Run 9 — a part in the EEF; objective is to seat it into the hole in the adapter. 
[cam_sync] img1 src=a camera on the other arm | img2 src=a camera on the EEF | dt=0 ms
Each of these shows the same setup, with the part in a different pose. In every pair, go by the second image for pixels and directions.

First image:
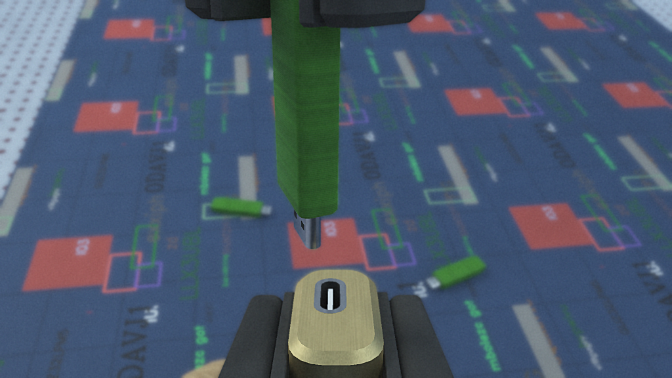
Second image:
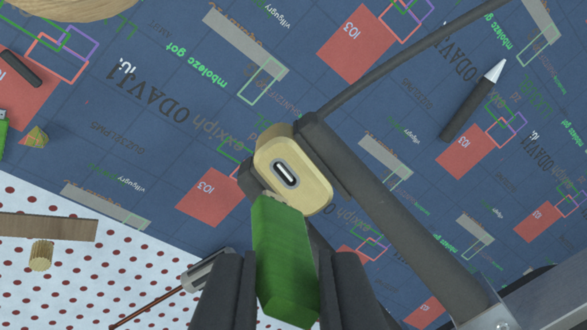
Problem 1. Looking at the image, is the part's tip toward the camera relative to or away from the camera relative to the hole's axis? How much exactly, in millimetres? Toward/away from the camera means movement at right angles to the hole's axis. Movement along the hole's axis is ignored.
2.7 mm away
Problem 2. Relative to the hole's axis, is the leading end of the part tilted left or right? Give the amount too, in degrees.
5 deg left
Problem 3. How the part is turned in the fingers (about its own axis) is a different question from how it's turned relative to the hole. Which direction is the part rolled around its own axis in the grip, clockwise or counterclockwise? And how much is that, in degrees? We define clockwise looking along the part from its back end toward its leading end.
31 deg clockwise
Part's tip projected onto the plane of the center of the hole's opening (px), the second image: (275, 182)

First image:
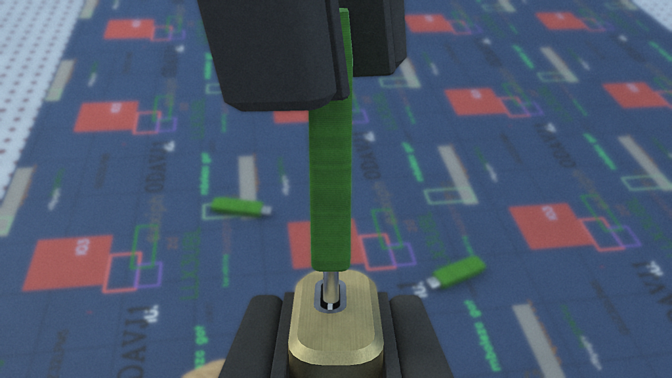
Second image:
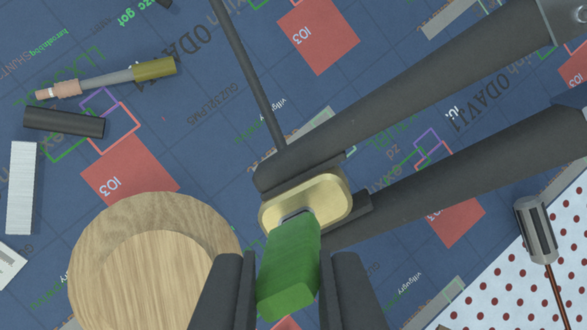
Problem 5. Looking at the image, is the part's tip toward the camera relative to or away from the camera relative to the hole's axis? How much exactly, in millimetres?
0.0 mm
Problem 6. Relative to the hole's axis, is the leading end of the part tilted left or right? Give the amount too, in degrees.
0 deg
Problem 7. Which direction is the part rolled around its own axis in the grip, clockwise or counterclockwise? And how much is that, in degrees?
28 deg counterclockwise
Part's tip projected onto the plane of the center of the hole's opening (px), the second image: (295, 219)

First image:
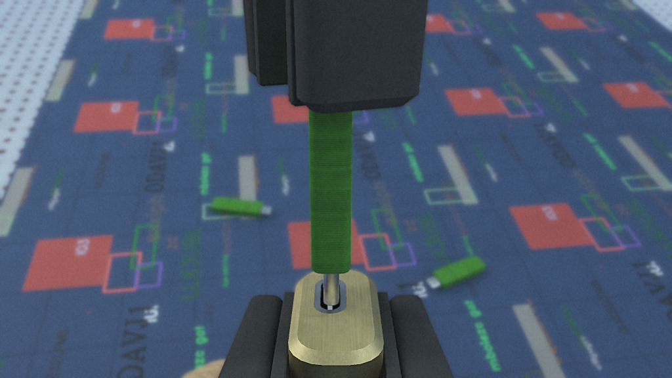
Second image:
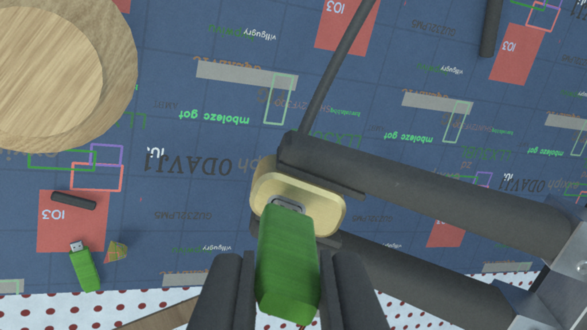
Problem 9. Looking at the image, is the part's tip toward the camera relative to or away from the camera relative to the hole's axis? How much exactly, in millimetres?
0.2 mm toward
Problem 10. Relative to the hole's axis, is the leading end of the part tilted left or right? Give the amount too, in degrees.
0 deg
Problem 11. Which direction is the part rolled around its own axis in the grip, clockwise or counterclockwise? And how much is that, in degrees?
22 deg clockwise
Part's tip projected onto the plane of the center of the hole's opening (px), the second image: (286, 206)

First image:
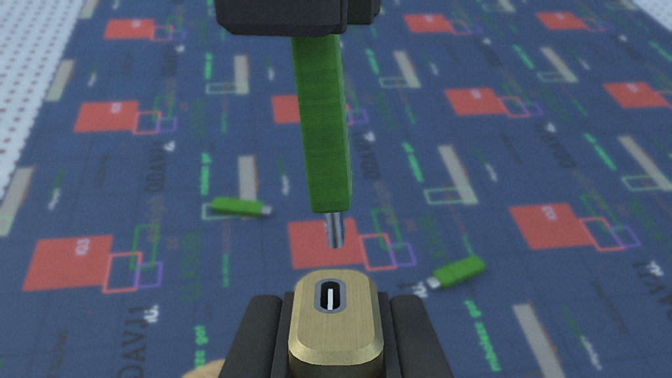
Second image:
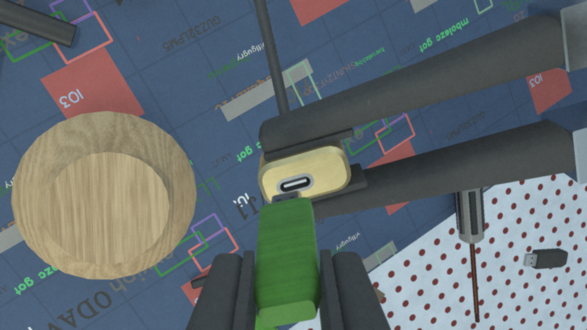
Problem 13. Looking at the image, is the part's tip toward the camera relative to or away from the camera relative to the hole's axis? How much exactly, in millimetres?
0.5 mm toward
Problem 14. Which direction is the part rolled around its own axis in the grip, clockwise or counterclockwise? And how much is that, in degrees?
13 deg counterclockwise
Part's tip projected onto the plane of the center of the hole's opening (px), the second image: (286, 183)

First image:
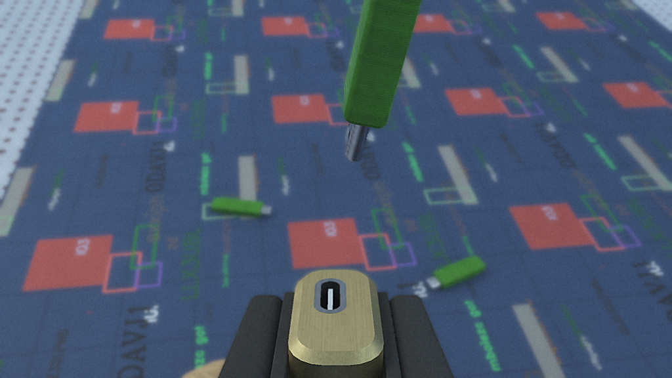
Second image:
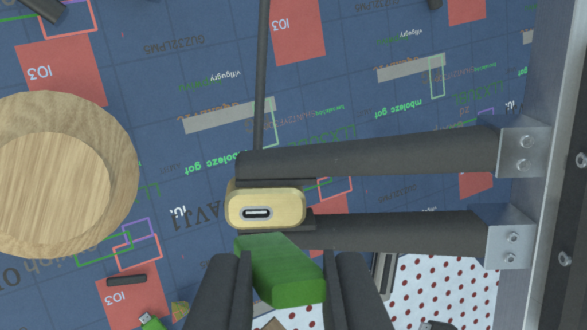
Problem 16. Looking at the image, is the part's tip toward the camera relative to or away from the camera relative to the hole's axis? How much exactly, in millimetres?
3.4 mm toward
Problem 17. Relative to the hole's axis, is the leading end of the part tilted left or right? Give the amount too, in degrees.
12 deg left
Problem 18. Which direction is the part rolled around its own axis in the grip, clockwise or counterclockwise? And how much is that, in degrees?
2 deg counterclockwise
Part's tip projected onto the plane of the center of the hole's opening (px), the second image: (254, 203)
